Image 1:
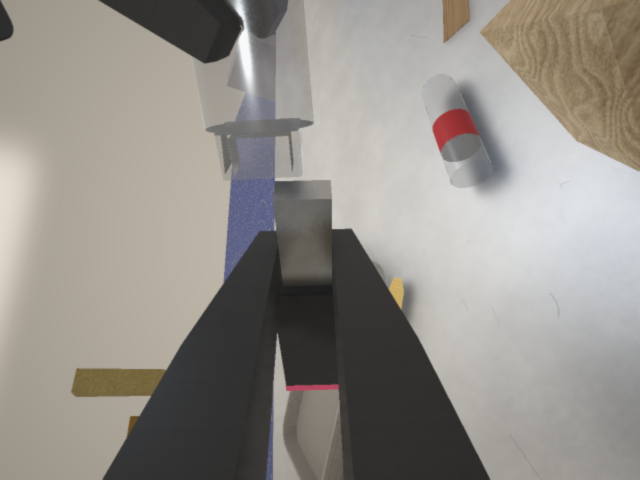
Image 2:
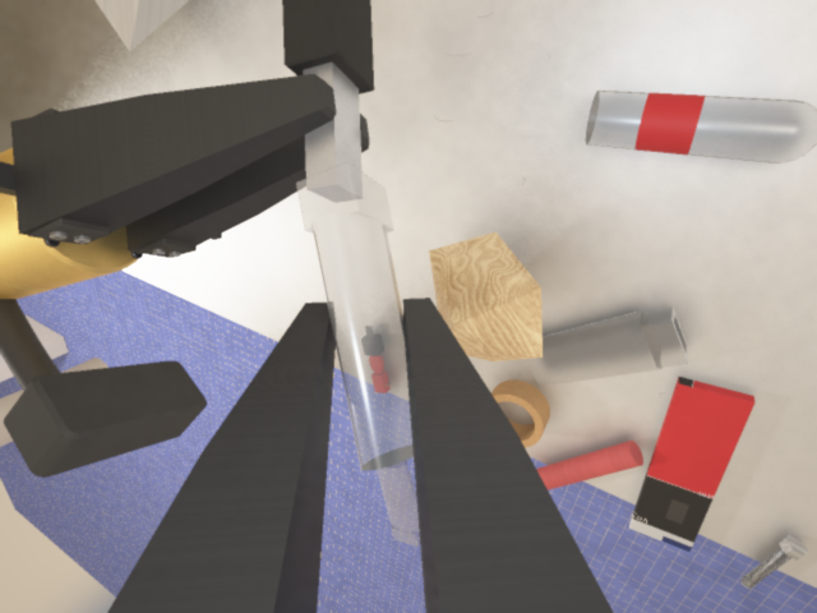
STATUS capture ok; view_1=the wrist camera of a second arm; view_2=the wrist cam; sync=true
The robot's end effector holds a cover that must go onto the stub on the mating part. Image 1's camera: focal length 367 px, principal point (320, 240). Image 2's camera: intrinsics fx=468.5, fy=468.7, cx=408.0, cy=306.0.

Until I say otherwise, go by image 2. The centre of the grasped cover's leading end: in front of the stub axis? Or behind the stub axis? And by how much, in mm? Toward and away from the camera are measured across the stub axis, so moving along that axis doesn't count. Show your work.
Image 2: leading end at (343, 185), stub at (335, 194)
Image 1: leading end at (265, 169), stub at (302, 189)
Let g be the gap along the axis, d the offset away from image 2's camera, and s the offset to the right in image 2
s ≈ 2.2 mm
In image 2 it looks -2.4 mm out along the axis: 0.96 g + 0.29 d = -2.4
In image 1 it looks -11.3 mm across the axis (right is positive): 0.85 d + 0.53 s = -11.3
Solving: g = 1.9 mm, d = -14.7 mm
=> in front, 14.7 mm
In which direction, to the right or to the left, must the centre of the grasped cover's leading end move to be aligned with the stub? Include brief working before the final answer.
Leading end at (343, 185), stub at (335, 194)
Gap along the axis ≈ 1.9 mm
Pushed straight on, it lands at (343, 178)
Its miss has a component of 7.6 px to the right
Scale that way ≈ 3.39 px/mm
Offset = 7.6 / 3.39 = 2.2 mm
=> left
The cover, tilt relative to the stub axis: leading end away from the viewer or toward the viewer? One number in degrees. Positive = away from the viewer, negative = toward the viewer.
+7
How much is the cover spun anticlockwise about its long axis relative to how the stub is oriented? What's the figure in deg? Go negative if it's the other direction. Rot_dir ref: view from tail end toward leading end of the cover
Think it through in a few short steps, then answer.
Across its leading end, its midline runs from (318, 195) to (369, 175)
Matched to the stub, that would run from (318, 195) to (369, 175)
So it's rolled about 0°
=> 0
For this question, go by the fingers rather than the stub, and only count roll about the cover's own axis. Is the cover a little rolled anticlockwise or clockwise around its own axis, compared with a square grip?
anticlockwise
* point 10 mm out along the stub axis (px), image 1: (300, 159)
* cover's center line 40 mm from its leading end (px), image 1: (245, 20)
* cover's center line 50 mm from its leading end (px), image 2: (377, 360)
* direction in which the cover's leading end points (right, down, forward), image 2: [-0.20, -0.97, 0.14]
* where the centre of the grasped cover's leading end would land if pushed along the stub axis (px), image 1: (265, 174)
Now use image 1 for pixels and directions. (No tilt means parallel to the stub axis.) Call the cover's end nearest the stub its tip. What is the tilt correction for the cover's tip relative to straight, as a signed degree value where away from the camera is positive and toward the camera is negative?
+11°
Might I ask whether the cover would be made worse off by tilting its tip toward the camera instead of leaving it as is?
Yes
